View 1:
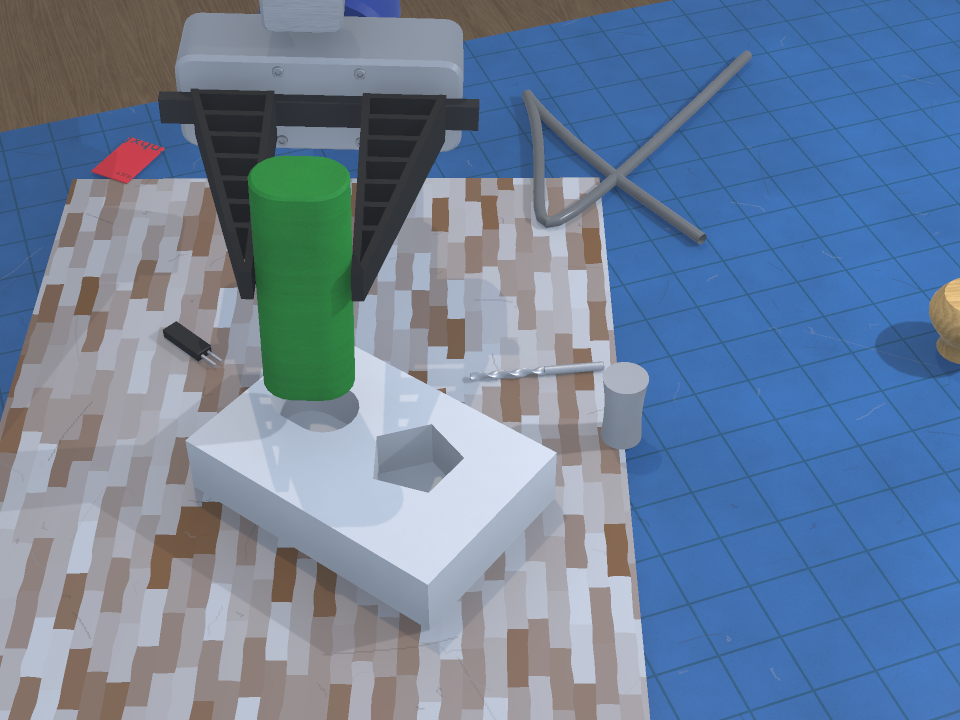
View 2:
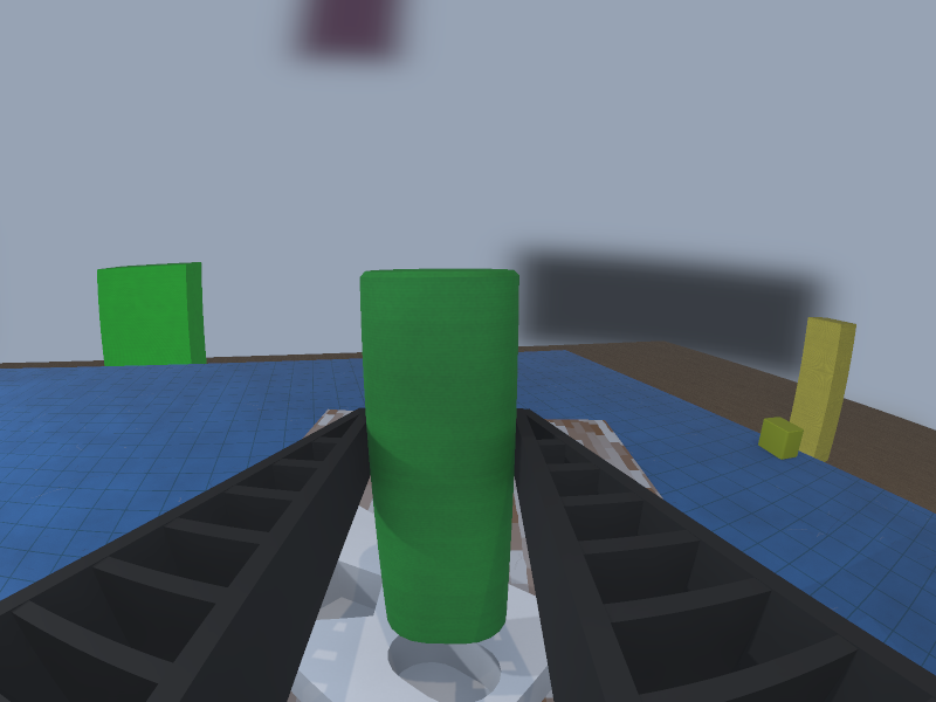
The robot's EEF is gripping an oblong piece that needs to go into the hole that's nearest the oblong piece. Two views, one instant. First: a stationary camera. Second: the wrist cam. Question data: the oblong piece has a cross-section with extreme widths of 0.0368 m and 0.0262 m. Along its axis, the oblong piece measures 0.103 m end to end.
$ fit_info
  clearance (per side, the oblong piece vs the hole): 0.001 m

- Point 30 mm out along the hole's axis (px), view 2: (444, 600)
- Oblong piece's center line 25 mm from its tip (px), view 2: (444, 555)

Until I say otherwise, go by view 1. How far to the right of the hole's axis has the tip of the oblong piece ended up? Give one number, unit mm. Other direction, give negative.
-1.3
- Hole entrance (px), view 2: (443, 662)
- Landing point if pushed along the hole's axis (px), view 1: (312, 411)
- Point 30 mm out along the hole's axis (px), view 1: (309, 349)
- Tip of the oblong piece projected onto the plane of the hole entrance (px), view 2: (446, 651)
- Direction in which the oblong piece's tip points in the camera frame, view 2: [0.00, 0.98, 0.18]
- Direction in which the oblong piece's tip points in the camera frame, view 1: [-0.04, 0.72, 0.70]
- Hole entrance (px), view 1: (315, 402)

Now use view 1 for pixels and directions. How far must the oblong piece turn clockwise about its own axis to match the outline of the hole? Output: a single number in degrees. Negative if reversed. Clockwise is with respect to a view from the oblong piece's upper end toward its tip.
+37.3

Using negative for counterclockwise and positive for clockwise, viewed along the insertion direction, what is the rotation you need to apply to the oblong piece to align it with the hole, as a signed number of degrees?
+37.3°
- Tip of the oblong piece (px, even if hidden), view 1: (309, 379)

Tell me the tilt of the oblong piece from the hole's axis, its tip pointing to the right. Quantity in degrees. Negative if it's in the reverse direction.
-2.0

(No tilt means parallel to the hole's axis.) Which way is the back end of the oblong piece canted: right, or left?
It's canted right.
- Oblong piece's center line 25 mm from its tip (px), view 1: (307, 334)

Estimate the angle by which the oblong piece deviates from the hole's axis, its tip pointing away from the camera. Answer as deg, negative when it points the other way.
+1.1

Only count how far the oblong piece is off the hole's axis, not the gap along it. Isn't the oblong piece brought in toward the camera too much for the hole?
Yes

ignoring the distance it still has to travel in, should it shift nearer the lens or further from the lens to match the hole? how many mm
further from the lens, 5.0 mm
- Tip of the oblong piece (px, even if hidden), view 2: (446, 616)
